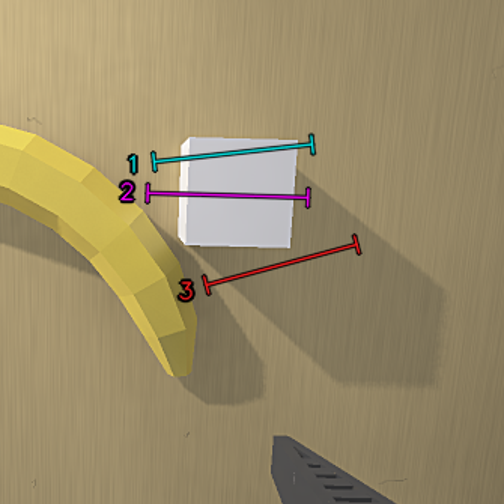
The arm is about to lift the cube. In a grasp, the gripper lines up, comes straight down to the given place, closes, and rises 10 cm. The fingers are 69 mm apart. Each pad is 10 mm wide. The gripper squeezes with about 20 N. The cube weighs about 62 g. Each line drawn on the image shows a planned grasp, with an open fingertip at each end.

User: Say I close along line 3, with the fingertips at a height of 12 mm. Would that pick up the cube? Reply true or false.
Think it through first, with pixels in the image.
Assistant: Open fingertips: (206, 285) and (356, 244)
Way in: clear.
Between the pads: nothing. They close 7 mm to the side of it.
Answer: false
